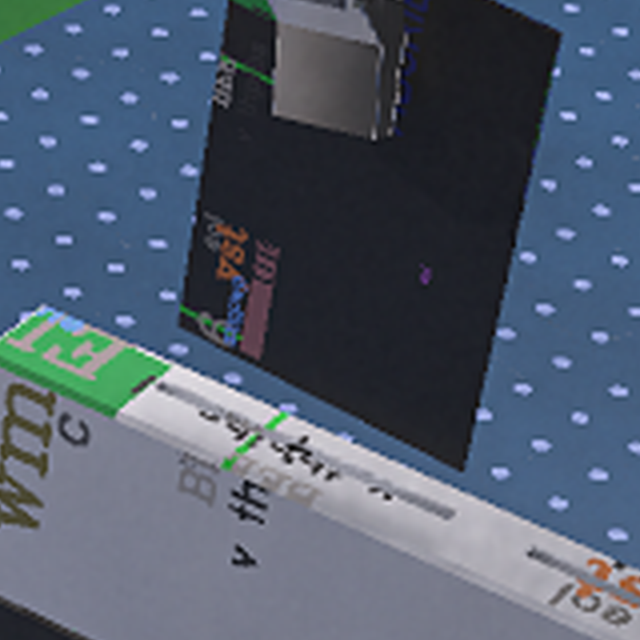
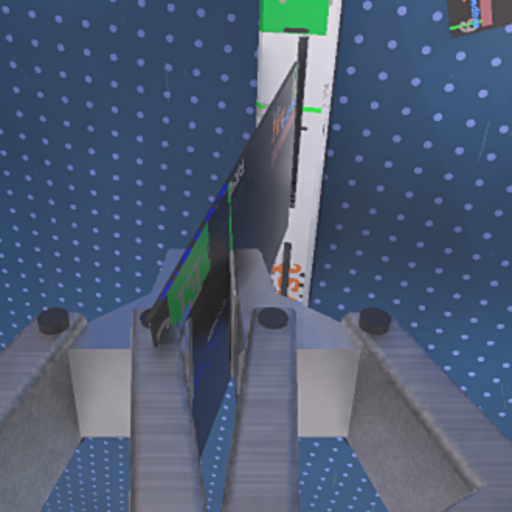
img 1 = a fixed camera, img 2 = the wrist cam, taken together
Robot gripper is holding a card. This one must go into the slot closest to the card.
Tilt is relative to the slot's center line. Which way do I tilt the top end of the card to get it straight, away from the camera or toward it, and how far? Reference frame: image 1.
Away from the camera, 7.0 degrees
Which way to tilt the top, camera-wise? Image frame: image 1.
Away from the camera.
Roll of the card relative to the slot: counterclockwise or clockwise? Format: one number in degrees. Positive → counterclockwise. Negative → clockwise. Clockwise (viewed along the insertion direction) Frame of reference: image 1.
0.0
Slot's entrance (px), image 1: (302, 448)
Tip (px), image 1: (318, 398)
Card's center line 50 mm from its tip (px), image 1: (365, 152)
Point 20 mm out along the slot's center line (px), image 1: (319, 345)
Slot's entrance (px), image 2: (296, 131)
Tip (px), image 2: (291, 152)
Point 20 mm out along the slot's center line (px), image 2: (287, 164)
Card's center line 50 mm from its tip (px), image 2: (237, 274)
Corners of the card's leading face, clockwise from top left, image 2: (295, 65), (298, 66), (288, 222), (285, 222)
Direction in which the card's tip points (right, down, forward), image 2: [0.34, -0.58, 0.74]
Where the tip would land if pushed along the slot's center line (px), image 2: (295, 135)
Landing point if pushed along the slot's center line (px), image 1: (310, 451)
